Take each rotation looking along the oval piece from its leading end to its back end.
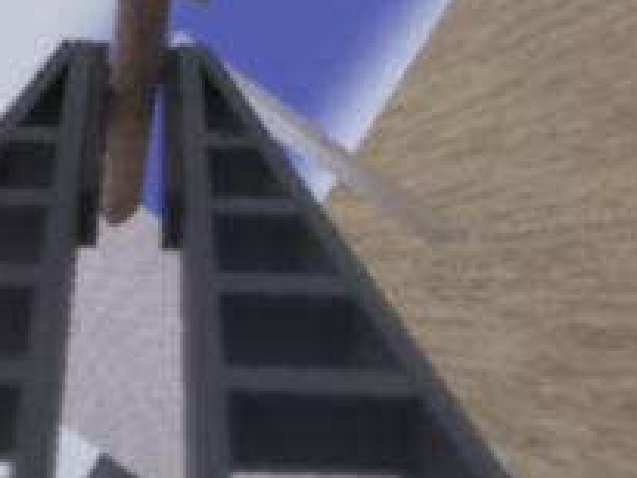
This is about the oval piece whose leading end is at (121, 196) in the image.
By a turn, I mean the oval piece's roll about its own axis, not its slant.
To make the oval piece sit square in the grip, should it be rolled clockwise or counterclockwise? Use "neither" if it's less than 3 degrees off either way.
clockwise
